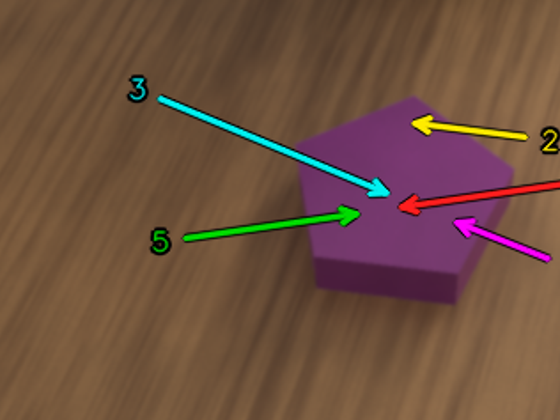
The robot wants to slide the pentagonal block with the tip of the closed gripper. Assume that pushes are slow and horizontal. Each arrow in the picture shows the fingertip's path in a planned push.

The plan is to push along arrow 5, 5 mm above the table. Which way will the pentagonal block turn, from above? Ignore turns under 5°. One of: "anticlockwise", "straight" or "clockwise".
straight
